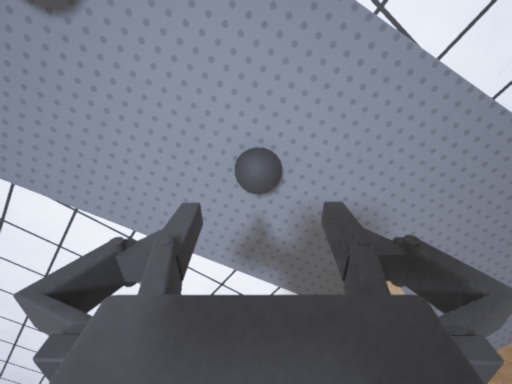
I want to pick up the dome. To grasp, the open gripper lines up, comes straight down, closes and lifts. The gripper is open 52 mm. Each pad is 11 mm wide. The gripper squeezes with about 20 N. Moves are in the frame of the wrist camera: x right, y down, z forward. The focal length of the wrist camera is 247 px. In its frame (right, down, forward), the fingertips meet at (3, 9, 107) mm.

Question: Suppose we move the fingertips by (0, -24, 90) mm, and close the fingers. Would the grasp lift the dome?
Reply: Yes

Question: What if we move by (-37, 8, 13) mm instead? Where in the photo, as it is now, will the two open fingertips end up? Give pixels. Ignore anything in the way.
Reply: (131, 228) and (238, 227)

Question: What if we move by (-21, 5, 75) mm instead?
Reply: (195, 212) and (266, 211)

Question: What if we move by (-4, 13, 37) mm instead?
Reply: (208, 230) and (298, 230)

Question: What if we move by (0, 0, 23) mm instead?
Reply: (211, 210) and (309, 209)

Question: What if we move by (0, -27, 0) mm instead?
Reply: (201, 152) and (322, 150)

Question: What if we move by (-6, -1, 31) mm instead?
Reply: (202, 207) and (295, 206)

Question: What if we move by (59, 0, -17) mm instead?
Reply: (351, 218) and (496, 216)

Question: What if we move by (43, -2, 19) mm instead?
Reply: (293, 206) and (396, 205)
